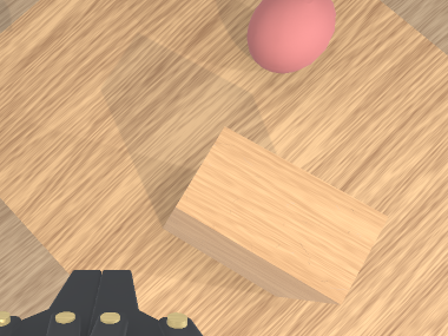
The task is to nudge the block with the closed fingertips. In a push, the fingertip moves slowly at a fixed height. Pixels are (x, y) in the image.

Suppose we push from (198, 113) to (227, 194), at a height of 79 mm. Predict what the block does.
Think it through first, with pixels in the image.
In the image, it goes mostly down.
The center of mass is at (254, 223). Projected to the push's height, it's at (277, 213).
The push's line passes left of the center of mass.
Pushing down, left of the center of mass, turns it counterclockwise.
Answer: It slides, and turns counterclockwise by about 15° (seen from above).
